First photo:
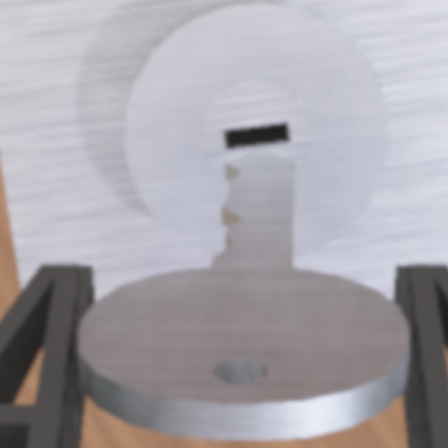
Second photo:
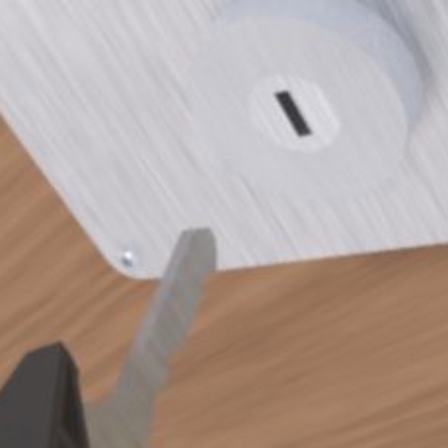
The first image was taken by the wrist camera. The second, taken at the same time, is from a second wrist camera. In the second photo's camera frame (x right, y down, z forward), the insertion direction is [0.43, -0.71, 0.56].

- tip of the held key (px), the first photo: (261, 161)
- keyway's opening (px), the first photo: (256, 135)
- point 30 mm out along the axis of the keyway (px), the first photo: (254, 196)
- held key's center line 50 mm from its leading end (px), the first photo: (241, 373)
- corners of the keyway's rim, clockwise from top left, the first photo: (222, 130), (288, 121), (290, 141), (225, 149)
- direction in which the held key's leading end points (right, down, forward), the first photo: [0.04, -0.28, 0.96]
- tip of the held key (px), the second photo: (206, 233)
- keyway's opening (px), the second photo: (293, 113)
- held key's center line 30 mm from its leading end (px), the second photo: (130, 418)
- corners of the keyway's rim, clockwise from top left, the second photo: (273, 93), (288, 89), (313, 134), (298, 137)
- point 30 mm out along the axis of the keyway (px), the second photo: (210, 265)
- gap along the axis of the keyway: 24.9 mm
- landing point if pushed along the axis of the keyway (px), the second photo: (275, 111)
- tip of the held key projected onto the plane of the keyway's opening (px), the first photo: (262, 115)

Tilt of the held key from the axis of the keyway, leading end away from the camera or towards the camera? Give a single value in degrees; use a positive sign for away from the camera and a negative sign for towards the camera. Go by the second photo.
3

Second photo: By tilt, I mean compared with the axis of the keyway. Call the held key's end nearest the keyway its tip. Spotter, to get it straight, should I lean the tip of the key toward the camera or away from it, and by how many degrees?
Toward the camera, 3°

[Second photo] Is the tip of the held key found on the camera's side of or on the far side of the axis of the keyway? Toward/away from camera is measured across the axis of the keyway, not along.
far side

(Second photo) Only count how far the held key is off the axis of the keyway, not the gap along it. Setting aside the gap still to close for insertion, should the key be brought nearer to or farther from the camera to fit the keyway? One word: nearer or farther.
nearer

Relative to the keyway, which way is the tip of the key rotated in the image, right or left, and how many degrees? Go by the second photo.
Left, 5 degrees

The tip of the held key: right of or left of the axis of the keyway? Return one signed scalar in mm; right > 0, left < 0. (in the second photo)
-2.3

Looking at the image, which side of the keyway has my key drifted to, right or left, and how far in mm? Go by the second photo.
Left, 2.3 mm

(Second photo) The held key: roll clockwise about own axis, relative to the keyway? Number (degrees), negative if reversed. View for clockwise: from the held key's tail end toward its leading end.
7

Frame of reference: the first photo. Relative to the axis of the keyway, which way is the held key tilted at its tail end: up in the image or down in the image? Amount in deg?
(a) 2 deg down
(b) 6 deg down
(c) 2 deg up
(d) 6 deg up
b
